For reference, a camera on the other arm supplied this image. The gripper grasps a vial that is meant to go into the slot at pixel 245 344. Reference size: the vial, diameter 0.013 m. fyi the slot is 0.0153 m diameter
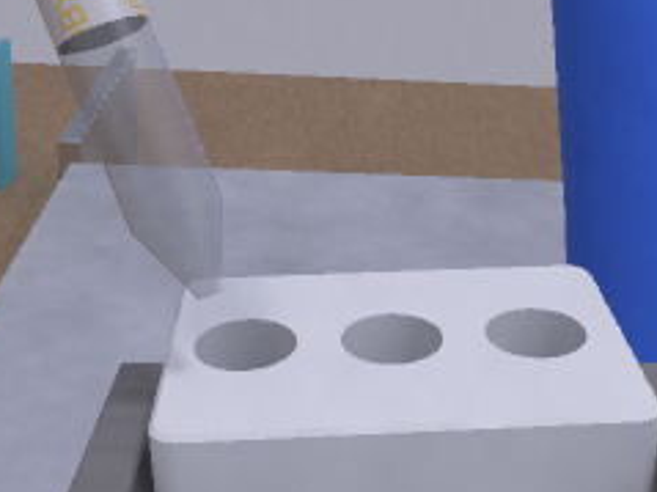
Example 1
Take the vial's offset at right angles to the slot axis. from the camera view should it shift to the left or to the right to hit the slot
to the right

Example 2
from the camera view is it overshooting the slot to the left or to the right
to the left

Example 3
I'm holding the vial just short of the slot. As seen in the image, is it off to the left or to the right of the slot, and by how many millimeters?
To the left, 4.5 mm

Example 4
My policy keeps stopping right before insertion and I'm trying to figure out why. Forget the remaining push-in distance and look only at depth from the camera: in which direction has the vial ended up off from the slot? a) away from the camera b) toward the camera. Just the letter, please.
b

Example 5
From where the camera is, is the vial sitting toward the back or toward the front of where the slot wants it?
front

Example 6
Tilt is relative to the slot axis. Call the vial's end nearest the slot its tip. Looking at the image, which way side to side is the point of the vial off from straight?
Right

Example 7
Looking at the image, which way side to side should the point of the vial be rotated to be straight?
Left

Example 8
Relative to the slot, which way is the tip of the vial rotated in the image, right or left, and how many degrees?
Right, 18 degrees

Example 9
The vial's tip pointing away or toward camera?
toward
